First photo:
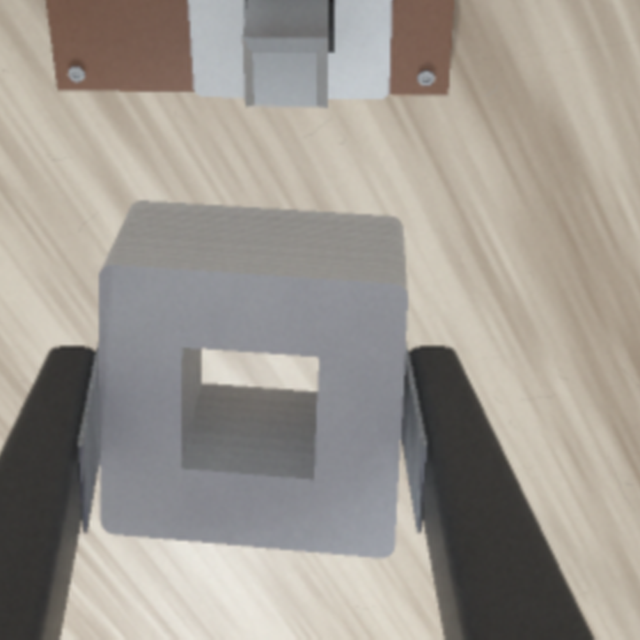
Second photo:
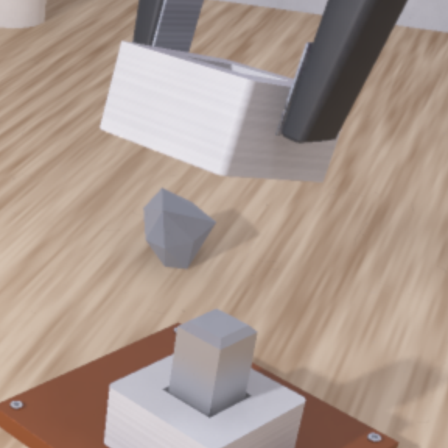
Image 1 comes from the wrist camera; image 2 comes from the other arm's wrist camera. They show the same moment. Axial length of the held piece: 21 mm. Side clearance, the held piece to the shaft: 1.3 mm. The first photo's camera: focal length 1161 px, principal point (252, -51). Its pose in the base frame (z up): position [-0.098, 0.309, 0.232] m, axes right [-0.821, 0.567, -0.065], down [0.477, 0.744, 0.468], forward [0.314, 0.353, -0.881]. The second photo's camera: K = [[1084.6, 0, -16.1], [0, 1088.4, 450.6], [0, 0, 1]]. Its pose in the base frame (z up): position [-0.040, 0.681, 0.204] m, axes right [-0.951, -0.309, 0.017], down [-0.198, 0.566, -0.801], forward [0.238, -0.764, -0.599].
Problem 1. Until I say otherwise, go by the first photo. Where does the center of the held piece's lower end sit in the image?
(262, 332)
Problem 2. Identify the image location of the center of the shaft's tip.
(285, 79)
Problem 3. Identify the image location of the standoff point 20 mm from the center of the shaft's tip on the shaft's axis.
(280, 145)
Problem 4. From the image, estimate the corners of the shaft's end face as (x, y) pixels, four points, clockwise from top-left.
(252, 52), (316, 53), (316, 105), (254, 105)
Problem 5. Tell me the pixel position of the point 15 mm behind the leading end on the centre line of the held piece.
(252, 389)
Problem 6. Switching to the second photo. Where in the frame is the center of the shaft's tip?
(218, 323)
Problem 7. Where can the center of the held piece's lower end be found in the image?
(211, 155)
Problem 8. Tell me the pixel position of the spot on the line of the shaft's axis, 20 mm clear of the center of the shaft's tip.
(229, 258)
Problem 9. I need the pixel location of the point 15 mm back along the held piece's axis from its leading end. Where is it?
(229, 93)
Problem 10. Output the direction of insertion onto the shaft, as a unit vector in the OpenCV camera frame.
[-0.02, 0.80, 0.60]
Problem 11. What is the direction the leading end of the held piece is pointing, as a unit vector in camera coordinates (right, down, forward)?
[-0.21, 0.88, 0.42]
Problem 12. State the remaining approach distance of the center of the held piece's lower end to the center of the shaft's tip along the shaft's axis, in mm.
51 mm
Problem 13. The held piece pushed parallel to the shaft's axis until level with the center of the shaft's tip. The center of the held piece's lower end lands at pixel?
(184, 334)
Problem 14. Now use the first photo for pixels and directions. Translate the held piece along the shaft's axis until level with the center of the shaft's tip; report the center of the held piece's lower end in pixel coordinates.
(277, 131)
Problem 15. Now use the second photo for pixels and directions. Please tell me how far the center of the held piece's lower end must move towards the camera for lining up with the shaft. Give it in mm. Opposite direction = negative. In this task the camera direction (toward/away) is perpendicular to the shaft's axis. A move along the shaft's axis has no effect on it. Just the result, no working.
-9
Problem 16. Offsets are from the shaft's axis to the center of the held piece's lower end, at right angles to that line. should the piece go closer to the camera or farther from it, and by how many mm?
farther from the camera, 9 mm
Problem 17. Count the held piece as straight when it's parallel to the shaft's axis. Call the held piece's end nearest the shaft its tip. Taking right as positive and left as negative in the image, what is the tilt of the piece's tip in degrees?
-8°
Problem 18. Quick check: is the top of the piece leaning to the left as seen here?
No.
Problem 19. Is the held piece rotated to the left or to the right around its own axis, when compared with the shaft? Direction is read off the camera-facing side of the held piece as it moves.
left
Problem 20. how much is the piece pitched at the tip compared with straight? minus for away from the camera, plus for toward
+14°
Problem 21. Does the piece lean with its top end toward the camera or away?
away
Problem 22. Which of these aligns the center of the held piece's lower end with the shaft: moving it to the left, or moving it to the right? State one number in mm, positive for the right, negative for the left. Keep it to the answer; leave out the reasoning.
9
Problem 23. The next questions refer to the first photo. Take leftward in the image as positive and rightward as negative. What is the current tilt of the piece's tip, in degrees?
-3°
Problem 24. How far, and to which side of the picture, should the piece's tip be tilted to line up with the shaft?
3° to the left
